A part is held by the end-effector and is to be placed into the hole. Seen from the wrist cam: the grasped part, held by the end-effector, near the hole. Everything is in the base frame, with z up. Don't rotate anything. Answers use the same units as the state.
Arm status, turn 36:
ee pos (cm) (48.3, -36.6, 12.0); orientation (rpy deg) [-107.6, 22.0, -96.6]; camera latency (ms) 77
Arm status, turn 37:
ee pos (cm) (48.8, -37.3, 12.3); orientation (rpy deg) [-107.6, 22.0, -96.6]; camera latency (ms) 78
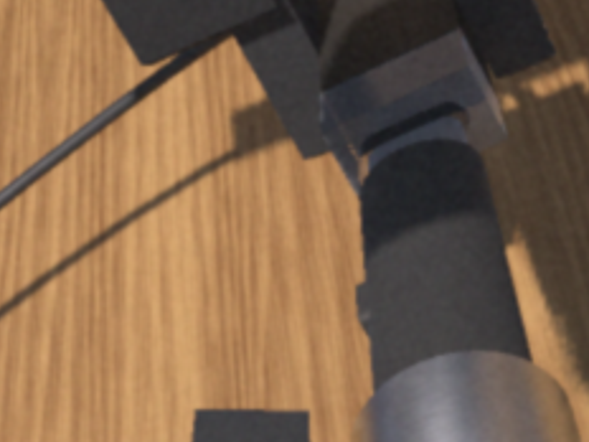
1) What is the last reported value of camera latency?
78 ms
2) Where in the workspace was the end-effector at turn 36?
(48.3, -36.6, 12.0)
